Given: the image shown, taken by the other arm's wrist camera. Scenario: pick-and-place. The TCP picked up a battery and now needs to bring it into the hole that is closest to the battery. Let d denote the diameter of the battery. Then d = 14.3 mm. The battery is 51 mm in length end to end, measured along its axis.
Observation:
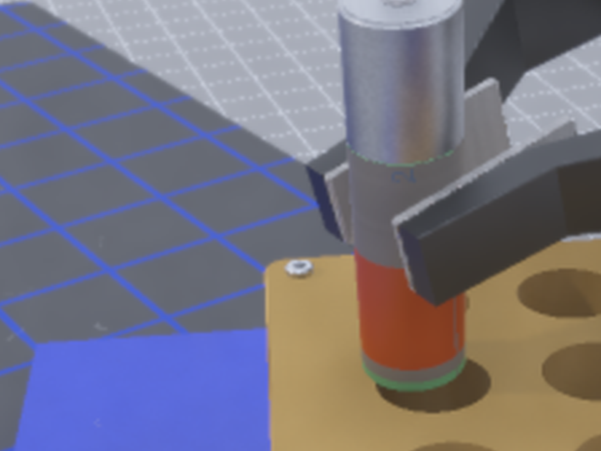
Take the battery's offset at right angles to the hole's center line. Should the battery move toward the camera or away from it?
toward
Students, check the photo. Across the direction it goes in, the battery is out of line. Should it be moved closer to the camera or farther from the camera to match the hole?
Closer
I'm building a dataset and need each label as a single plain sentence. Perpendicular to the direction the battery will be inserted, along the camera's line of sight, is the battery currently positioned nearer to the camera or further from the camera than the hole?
It is positioned further from the camera.
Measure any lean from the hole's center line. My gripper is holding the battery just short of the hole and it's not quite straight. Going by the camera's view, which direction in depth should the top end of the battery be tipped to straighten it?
Away from the camera
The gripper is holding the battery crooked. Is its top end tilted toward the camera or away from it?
toward
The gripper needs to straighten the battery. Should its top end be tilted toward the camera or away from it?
away
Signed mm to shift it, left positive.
-3 mm
